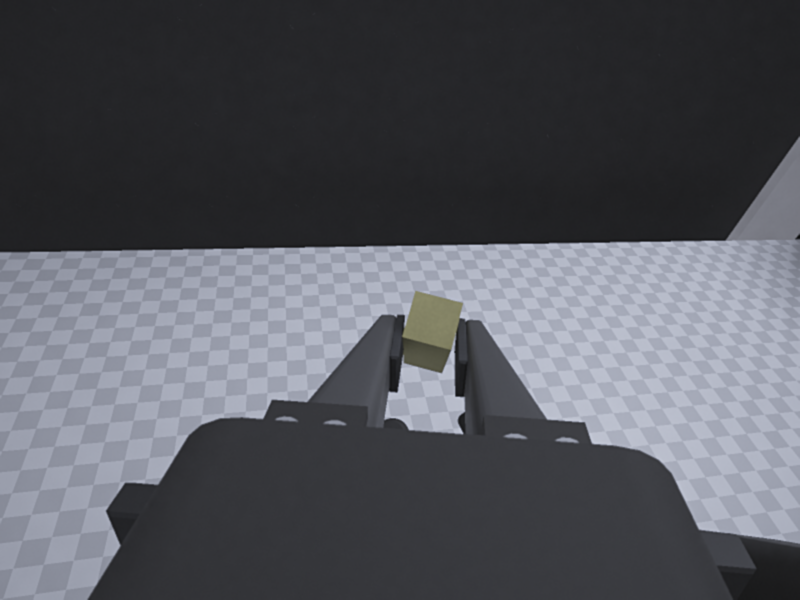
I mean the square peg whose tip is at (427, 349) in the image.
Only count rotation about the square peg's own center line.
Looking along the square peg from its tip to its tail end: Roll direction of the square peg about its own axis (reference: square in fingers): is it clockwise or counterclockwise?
Counterclockwise
